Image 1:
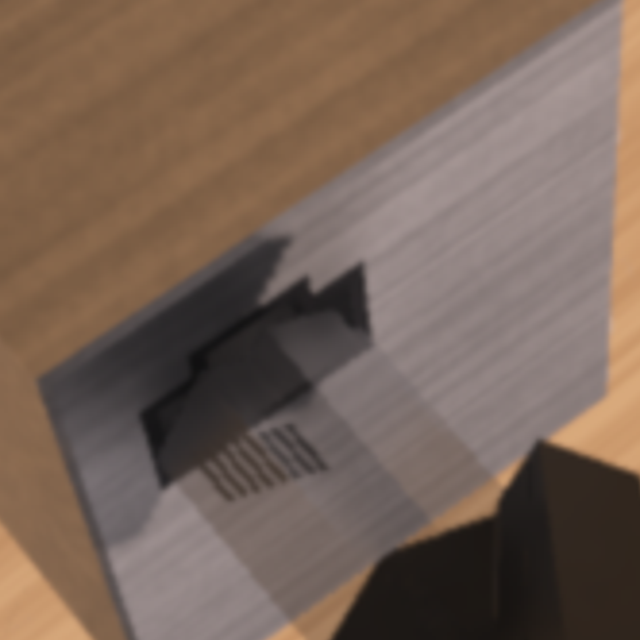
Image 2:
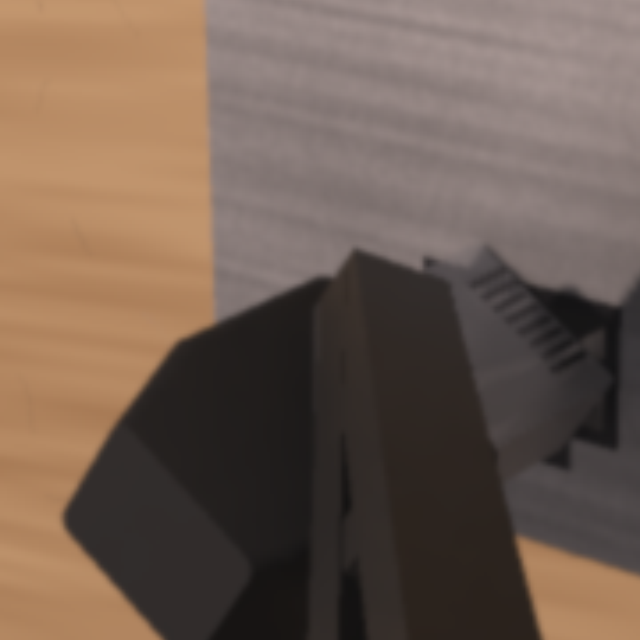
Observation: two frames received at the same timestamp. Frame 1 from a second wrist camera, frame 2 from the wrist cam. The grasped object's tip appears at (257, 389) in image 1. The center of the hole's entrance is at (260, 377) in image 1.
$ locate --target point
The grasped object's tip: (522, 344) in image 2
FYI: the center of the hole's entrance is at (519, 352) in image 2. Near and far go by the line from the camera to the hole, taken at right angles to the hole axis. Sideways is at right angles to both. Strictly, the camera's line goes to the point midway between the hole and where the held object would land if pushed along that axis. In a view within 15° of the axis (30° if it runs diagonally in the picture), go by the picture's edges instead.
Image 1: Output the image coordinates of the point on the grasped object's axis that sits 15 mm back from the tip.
(431, 593)
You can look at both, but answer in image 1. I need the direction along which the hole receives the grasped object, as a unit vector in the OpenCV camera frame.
[-0.62, -0.70, 0.36]
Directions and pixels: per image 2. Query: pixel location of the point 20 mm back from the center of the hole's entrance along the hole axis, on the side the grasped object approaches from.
(311, 464)
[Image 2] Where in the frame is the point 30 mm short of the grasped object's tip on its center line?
(194, 522)
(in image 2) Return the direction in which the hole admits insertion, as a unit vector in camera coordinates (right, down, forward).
[0.63, -0.29, 0.72]
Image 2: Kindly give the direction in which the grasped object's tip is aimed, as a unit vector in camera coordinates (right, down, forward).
[0.63, -0.29, 0.72]
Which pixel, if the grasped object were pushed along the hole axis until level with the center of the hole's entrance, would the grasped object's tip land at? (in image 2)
(524, 343)
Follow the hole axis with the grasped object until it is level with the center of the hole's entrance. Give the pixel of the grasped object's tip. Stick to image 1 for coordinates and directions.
(255, 387)
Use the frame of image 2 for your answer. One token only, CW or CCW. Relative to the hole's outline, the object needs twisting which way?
CCW
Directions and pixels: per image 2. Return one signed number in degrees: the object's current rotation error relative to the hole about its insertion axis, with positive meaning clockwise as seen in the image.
33.4
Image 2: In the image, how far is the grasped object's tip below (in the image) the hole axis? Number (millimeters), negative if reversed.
0
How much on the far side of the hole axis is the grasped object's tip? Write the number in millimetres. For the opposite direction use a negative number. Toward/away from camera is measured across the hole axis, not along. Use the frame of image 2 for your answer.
-1
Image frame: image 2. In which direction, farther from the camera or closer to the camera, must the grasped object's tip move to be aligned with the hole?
farther
